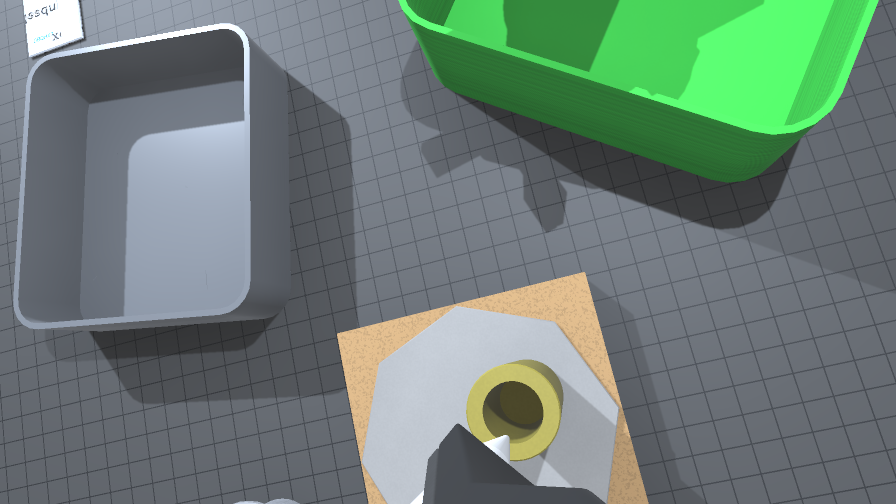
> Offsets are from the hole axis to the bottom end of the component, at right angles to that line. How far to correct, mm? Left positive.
-1.2 mm
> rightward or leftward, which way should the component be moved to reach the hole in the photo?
rightward
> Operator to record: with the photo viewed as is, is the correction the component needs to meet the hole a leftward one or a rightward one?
Rightward
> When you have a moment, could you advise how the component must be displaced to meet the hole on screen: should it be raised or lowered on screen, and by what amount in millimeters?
Raised, 6.2 mm
